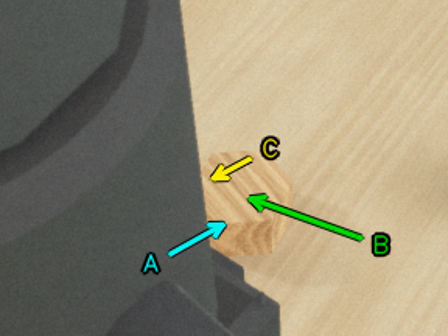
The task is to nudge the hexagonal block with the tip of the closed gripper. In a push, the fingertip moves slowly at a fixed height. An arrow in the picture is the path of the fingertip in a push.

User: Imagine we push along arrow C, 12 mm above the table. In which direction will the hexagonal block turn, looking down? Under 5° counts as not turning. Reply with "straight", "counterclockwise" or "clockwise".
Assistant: counterclockwise
